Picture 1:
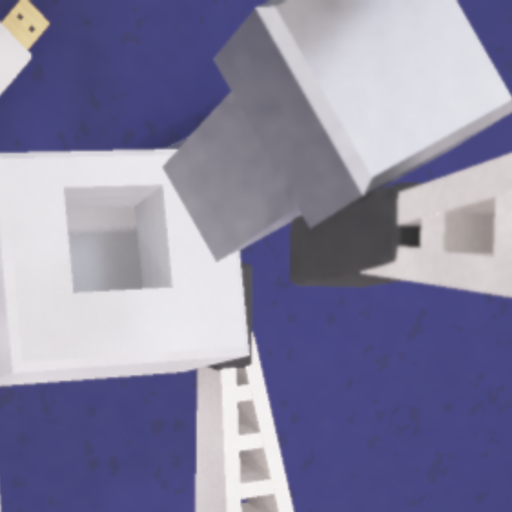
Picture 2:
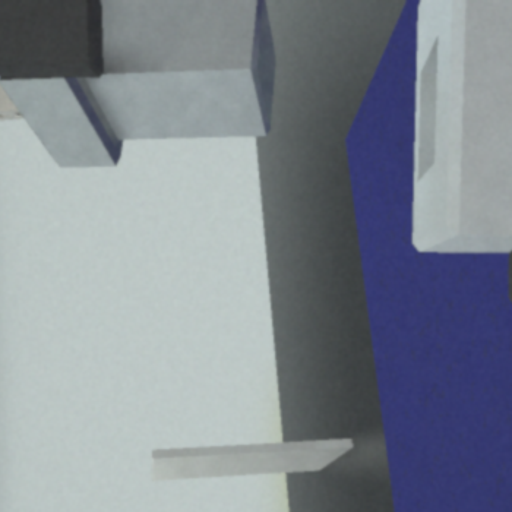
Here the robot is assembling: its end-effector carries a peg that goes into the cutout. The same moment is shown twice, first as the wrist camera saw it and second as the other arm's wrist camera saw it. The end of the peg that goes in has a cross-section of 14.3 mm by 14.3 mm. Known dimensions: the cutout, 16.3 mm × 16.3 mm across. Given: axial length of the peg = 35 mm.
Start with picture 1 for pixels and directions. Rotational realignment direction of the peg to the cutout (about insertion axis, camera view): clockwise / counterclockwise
clockwise

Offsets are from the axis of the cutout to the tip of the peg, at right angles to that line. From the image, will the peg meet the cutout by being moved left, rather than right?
Yes

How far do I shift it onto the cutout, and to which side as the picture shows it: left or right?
7.2 mm to the left

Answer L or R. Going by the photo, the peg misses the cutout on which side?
R

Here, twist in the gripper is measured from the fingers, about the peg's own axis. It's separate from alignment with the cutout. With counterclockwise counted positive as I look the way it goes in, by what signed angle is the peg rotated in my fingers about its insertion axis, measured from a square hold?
28°

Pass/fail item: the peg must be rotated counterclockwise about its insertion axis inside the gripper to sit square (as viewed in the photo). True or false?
False

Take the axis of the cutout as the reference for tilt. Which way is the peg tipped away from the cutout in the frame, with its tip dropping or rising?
dropping

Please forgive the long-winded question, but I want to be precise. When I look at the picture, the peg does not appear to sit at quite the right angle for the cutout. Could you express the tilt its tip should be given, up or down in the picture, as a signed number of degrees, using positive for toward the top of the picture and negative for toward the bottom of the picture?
+5°
